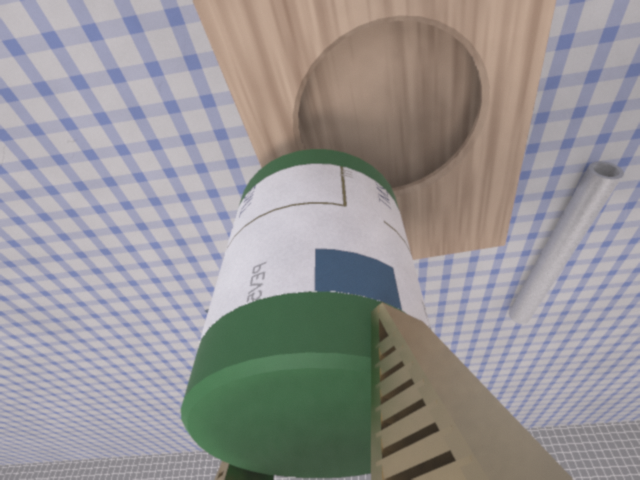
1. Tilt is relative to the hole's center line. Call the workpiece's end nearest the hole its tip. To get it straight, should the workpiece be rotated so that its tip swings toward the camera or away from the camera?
Toward the camera
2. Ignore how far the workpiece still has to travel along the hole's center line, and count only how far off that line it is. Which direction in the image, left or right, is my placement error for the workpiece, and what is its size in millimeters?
Left, 32.4 mm
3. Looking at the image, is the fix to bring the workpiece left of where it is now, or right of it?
The fix is to bring it right.
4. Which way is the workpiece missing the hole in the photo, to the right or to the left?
It's missing it to the left.
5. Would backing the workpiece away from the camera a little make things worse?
Yes
